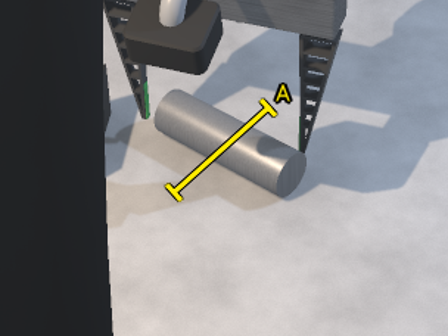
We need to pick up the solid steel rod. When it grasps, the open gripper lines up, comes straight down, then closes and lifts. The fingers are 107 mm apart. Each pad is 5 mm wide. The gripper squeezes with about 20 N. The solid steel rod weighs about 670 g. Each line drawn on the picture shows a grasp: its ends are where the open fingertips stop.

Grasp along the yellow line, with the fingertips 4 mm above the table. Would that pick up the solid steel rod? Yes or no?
Yes
